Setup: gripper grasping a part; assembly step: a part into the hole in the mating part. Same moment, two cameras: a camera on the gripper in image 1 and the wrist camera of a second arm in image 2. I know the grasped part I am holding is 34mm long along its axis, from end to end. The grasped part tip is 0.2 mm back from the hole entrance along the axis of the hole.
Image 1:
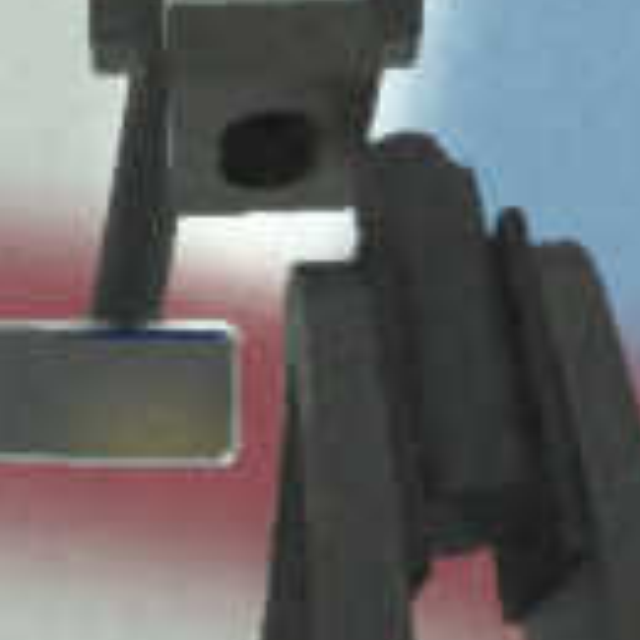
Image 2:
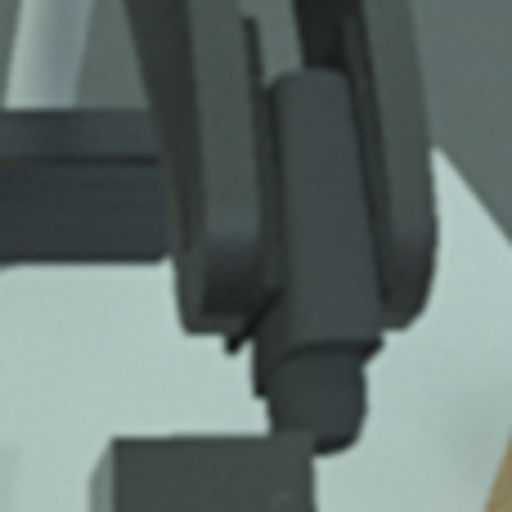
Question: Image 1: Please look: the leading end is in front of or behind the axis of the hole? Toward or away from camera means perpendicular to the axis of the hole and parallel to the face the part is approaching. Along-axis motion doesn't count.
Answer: behind

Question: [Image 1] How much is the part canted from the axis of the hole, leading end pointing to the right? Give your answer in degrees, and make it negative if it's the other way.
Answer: -1
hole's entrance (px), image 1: (269, 152)
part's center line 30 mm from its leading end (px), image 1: (453, 476)
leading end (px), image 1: (397, 161)
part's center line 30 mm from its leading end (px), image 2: (297, 152)
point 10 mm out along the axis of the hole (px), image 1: (278, 251)
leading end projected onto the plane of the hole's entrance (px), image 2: (318, 450)

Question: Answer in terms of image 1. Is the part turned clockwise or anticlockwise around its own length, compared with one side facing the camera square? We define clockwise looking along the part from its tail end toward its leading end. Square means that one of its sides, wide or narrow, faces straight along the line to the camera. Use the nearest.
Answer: clockwise
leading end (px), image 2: (318, 448)
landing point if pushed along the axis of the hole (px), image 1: (397, 159)
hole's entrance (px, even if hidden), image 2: (191, 459)
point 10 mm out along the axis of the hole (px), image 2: (187, 355)

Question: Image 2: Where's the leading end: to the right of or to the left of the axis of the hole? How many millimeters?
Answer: right, 12 mm

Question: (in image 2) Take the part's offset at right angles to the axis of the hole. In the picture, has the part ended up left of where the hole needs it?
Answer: No
